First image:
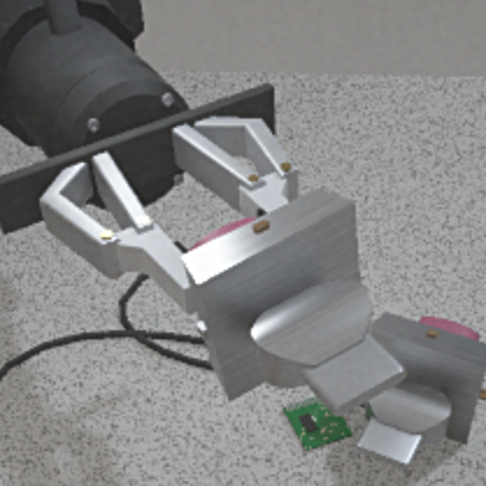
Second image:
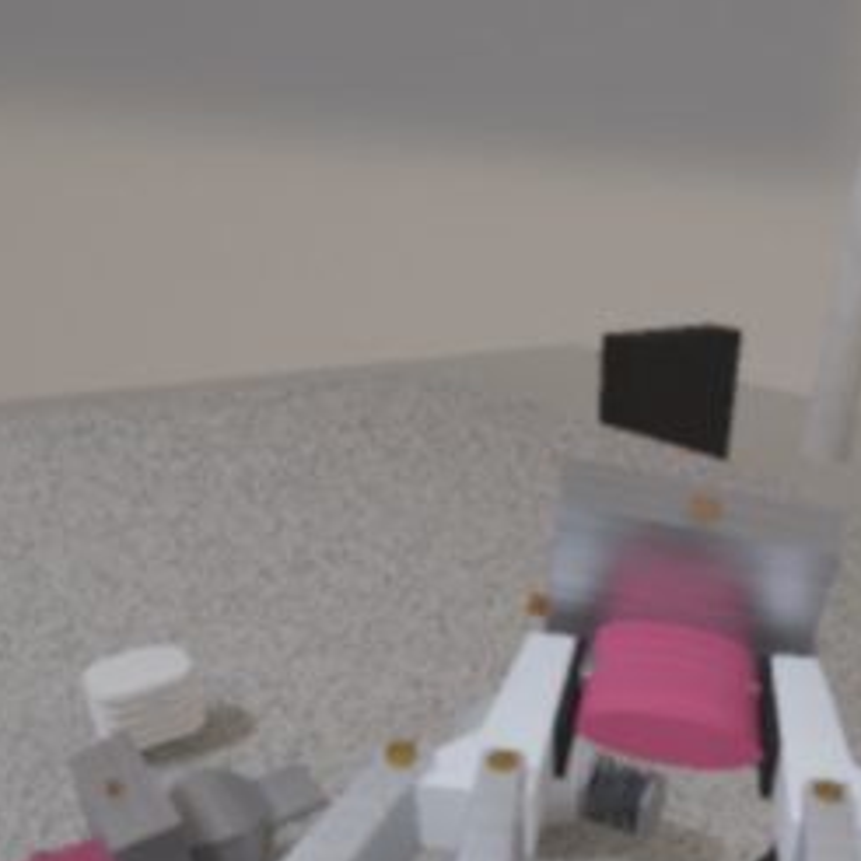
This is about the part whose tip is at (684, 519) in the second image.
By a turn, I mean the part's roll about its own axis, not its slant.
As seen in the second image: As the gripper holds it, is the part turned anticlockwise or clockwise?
Clockwise
